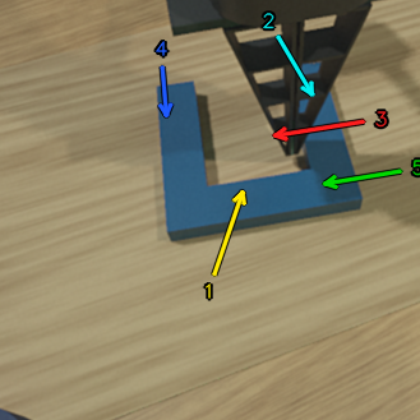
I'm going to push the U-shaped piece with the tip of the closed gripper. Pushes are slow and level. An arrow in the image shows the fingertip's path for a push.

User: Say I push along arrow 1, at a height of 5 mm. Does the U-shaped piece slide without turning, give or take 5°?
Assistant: Yes
